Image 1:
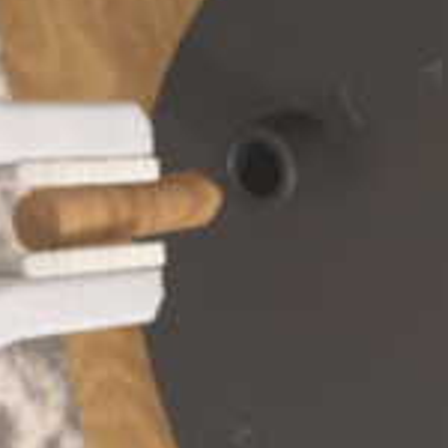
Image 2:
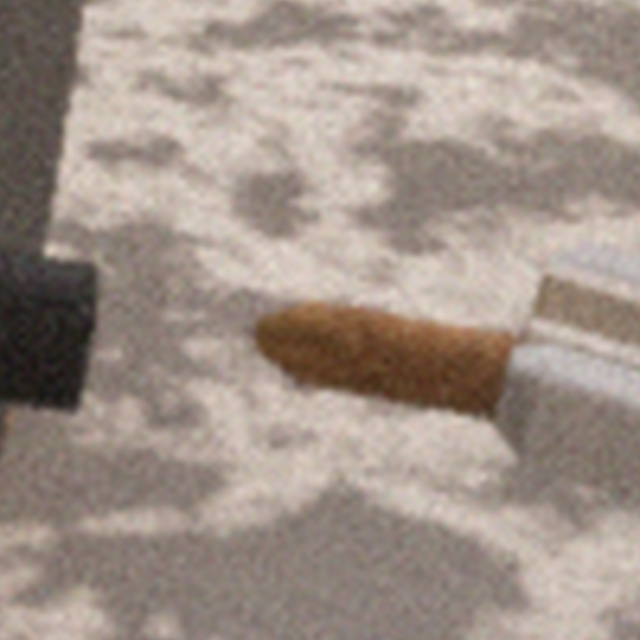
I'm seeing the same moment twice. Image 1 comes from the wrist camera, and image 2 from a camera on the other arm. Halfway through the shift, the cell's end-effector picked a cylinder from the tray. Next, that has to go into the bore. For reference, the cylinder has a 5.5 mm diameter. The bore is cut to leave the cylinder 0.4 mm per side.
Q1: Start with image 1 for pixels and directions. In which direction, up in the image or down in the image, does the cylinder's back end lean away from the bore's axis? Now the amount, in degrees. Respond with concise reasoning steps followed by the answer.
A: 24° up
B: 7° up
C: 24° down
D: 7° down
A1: Leading end at (212, 196)
20 mm back along its center line: (91, 214)
If it were straight, that would be at (89, 244)
The difference has a component of 26.8 px up in the image
At about 10.74 px/mm, that's 26.8 / 10.74 = 2.5 mm
Its back end leans asin(2.5 / 20) = 7° that way, so its leading end points down in the image
Final answer: B

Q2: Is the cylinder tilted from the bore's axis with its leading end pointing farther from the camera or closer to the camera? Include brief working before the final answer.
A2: If it were straight, the cylinder would be seen about 39° from end-on
It's seen about 35° from end-on
Its back end leans 39 - 35 = 4° closer to the camera, so its leading end points farther from the camera
Final answer: Farther

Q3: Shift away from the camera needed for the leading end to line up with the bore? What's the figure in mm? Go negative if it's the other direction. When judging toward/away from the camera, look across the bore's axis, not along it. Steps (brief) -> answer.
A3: Image 1: leading end at (212, 196), bore at (254, 169)
Image 2: leading end at (255, 333), bore at (88, 339)
Let g be the gap along the axis, d the offset away from image 1's camera, and s the offset downward in image 1
s ≈ 1.0 mm
In image 1 it looks 5.0 mm out along the axis: 0.6 g + 0.8 d = 5.0
In image 2 it looks 10.4 mm out along the axis: 1.0 g + 0.05 d + 0.06 s = 10.4
Solving: g = 10.4 mm, d = -1.6 mm
Final answer: 1.6

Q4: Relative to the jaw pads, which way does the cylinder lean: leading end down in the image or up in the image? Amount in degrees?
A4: Up, 3°
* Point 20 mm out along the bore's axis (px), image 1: (141, 212)
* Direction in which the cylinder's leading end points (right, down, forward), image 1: [0.55, -0.17, 0.82]
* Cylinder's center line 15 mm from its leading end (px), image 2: (496, 376)
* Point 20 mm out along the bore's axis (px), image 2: (403, 387)
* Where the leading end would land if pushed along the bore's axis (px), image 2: (91, 309)
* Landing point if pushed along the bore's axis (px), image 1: (269, 174)
